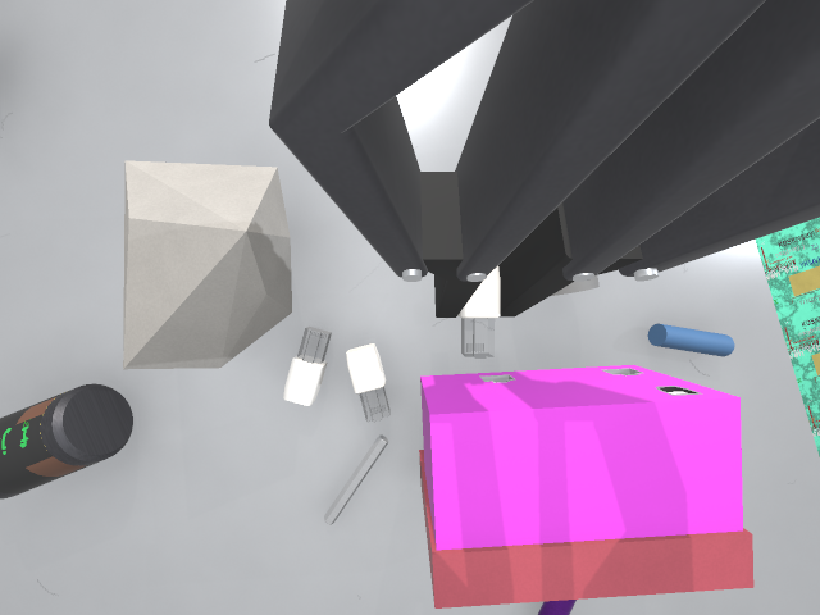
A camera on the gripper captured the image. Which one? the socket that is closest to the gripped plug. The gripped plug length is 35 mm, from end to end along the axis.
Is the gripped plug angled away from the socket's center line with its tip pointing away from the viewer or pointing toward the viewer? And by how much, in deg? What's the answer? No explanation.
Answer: 1° away

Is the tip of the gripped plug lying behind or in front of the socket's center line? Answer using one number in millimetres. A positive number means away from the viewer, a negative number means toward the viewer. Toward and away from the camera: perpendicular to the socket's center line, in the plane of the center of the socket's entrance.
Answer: -11

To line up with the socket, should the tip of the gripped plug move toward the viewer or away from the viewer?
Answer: away

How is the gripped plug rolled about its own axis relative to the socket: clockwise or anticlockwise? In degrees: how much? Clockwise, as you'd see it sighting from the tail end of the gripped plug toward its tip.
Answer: 0°

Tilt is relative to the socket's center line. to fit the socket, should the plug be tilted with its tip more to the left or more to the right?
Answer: right

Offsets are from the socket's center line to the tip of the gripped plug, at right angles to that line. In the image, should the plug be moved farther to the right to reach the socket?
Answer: Yes

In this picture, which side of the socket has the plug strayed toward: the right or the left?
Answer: It has strayed toward the left.

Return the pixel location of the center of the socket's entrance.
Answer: (497, 378)

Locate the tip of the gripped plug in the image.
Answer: (477, 354)

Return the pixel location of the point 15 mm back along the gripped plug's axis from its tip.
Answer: (477, 316)

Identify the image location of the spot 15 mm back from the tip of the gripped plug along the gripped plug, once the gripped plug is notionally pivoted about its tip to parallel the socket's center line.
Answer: (475, 316)

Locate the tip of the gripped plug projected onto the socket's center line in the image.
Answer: (496, 349)

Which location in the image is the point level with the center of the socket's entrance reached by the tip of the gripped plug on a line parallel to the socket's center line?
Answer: (478, 385)
